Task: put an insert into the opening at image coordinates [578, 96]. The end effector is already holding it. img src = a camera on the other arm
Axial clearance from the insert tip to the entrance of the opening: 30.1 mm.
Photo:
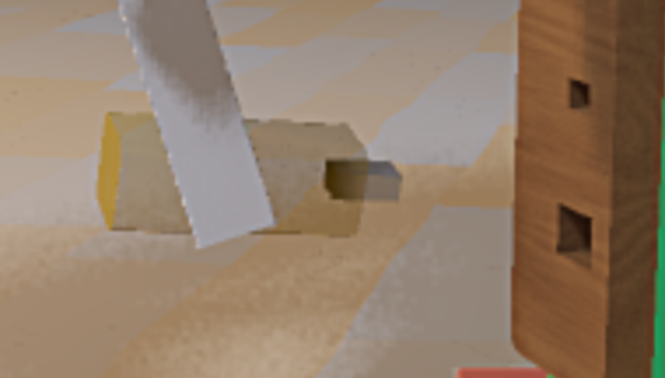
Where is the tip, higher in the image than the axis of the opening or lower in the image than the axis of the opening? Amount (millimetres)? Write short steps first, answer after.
Tip at [394, 181], opening at [578, 96]
Gap along the axis ≈ 30.1 mm
Pushed straight in, it lands at [576, 168]
Its miss has a component of 71.9 px down in the image
Scale that way ≈ 6.36 px/mm
Offset = 71.9 / 6.36 = 11.3 mm
Final answer: Lower, 11.3 mm
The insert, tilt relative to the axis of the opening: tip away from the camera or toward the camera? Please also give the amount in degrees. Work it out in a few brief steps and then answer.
Tip at [394, 181]
30 mm back along its center line: [189, 173]
If it were straight, that would be at [191, 195]
The difference has a component of 1.8 px away from the camera
At about 1.83 px/mm, that's 1.8 / 1.83 = 1.0 mm
Its tail end leans asin(1.0 / 30) = 2° that way, so its tip points toward the camera
Final answer: Toward, 2°
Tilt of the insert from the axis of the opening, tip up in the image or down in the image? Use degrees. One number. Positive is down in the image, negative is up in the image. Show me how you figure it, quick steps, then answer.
Tip at [394, 181]
30 mm back along its center line: [189, 173]
If it were straight, that would be at [191, 195]
The difference has a component of 21.6 px up in the image
At about 7.1 px/mm, that's 21.6 / 7.1 = 3.0 mm
Its tail end leans asin(3.0 / 30) = 6° that way, so its tip points down in the image
Final answer: 6
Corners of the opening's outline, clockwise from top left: [569, 77], [589, 84], [588, 115], [568, 108]
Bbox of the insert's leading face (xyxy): [386, 161, 403, 202]
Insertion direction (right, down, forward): [0.85, -0.04, 0.52]
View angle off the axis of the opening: 64°
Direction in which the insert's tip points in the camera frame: [0.87, 0.06, 0.49]
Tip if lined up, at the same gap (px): [396, 105]
